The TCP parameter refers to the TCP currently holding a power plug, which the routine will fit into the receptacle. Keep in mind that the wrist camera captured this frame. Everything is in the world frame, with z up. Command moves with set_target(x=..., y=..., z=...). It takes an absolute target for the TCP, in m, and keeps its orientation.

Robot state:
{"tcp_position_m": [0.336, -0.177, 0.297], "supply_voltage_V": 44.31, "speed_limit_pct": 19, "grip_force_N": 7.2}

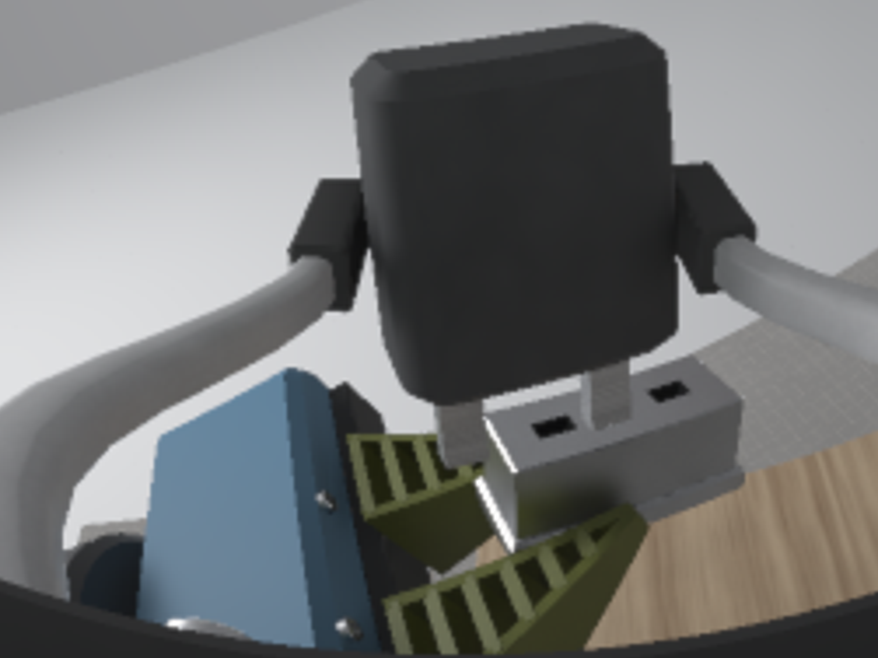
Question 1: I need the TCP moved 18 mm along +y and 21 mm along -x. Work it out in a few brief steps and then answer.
Now at [0.336, -0.177, 0.297]
Move by [-0.021, 0.018, 0.000]
x: 0.336 - 0.021 = 0.315
y: -0.177 + 0.018 = -0.159
z: 0.297 + 0.000 = 0.297
=> set_target(x=0.315, y=-0.159, z=0.297)

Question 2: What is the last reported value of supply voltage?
44.31 V
